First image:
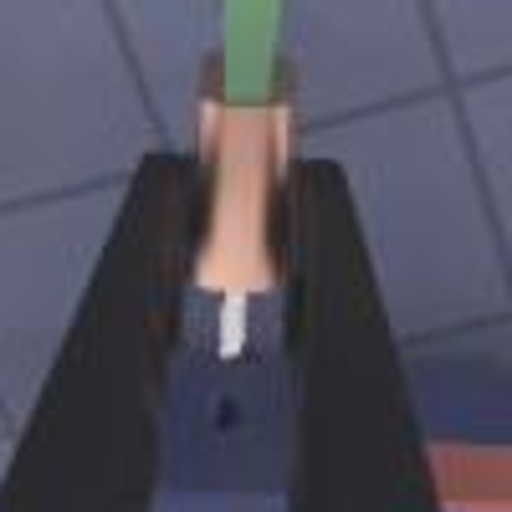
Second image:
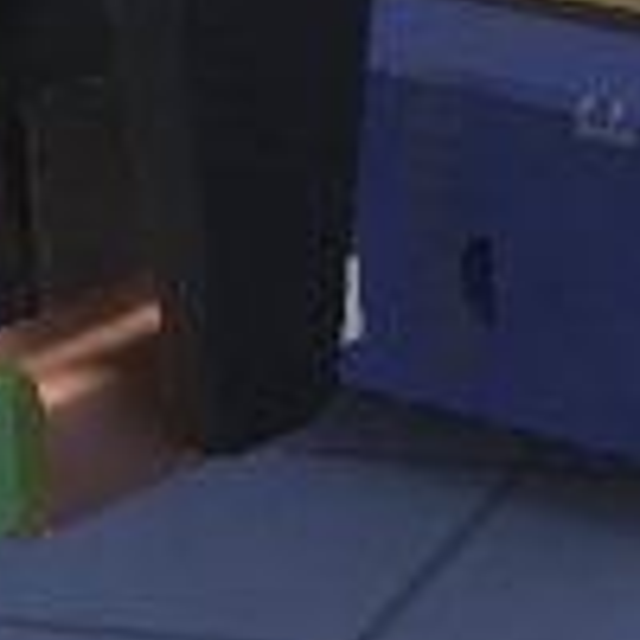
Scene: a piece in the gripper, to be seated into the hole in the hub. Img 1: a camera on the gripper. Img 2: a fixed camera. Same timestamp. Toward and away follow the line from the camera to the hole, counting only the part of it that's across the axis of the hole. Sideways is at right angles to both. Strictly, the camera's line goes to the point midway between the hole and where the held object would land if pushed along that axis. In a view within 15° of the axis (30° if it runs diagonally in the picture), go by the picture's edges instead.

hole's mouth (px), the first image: (225, 413)
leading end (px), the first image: (231, 341)
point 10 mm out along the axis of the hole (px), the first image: (230, 336)
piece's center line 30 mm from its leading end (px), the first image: (247, 69)
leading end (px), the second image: (347, 292)
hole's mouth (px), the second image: (478, 281)
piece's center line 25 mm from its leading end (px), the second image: (48, 422)
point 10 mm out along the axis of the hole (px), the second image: (367, 329)
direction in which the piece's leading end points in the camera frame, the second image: [0.65, -0.19, 0.73]
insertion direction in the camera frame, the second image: [0.65, -0.19, 0.73]
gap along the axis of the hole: 11 mm
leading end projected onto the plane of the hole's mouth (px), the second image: (473, 237)
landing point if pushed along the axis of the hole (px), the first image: (226, 430)
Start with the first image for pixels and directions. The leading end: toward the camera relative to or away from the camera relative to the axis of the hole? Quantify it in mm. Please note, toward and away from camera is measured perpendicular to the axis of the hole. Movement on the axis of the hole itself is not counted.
toward, 3 mm
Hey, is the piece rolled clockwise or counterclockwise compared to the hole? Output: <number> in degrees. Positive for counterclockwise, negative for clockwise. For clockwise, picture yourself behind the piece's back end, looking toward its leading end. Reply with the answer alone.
0
